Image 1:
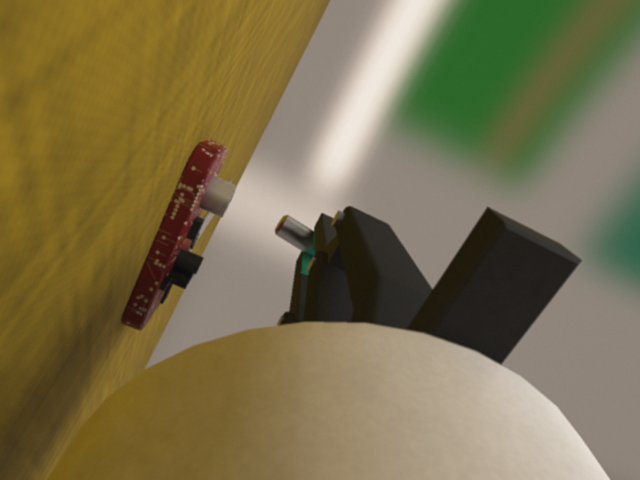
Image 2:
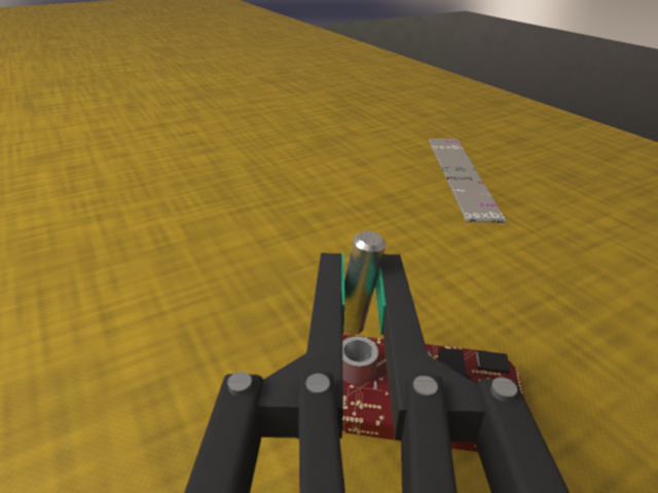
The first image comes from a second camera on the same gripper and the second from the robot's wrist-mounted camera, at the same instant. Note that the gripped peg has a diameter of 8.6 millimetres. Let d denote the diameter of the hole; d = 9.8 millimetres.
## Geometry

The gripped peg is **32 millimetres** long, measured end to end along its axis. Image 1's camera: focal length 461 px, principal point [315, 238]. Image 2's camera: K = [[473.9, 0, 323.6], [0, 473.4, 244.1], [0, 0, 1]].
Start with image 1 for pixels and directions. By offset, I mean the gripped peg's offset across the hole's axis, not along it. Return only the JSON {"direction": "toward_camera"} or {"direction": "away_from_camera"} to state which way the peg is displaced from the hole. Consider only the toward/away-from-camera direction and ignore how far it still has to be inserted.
{"direction": "toward_camera"}
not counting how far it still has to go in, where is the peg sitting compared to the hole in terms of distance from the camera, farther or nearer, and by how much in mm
nearer, 9.5 mm
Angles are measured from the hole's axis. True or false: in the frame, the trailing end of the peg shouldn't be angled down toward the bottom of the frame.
True
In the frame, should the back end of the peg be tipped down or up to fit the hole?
up
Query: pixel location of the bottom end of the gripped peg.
[279, 223]
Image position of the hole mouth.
[229, 202]
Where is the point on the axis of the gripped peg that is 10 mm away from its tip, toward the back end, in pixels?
[302, 237]
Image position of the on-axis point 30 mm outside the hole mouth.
[302, 235]
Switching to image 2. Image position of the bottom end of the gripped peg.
[349, 327]
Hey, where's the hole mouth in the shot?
[358, 350]
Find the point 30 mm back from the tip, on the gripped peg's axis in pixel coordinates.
[368, 245]
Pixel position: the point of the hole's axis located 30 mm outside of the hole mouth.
[362, 280]
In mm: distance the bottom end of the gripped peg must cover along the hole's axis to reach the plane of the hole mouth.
19.3 mm
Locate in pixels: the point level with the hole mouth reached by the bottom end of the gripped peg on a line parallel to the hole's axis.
[347, 370]
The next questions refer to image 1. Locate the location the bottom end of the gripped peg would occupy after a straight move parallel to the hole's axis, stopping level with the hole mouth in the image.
[229, 200]
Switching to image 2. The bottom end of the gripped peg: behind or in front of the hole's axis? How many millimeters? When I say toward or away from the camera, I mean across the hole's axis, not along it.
In front, 9.0 mm
